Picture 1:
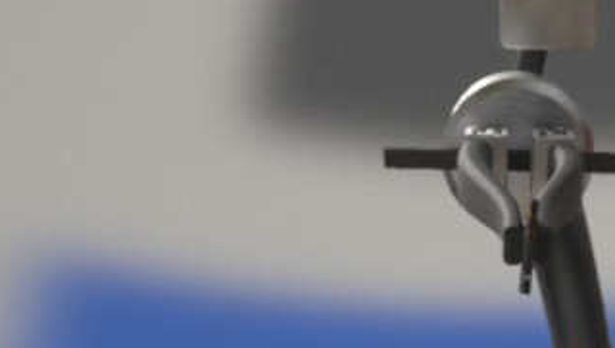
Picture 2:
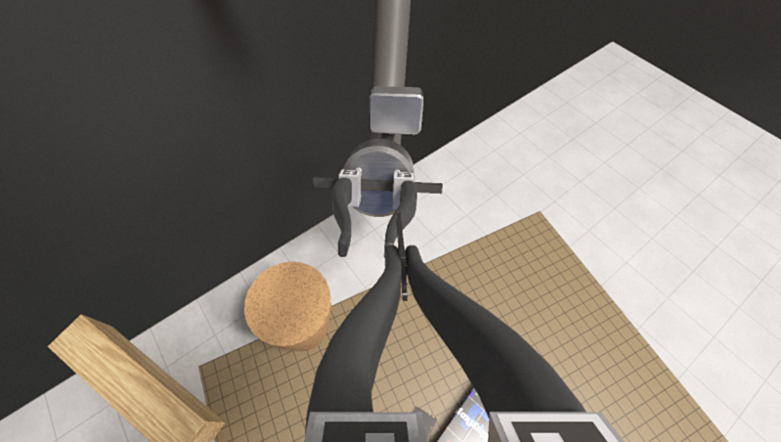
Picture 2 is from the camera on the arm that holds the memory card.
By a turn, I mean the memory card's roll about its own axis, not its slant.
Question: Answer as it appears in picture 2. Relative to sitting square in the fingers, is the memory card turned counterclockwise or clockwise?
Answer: counterclockwise
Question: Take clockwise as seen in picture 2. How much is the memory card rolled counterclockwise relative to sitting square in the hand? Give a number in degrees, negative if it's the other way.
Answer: 5
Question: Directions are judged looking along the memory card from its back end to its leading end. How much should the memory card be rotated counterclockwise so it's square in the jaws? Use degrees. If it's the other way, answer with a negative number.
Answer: -5
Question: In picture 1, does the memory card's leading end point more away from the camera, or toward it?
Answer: toward
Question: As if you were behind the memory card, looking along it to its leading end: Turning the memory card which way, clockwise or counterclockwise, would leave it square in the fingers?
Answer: clockwise
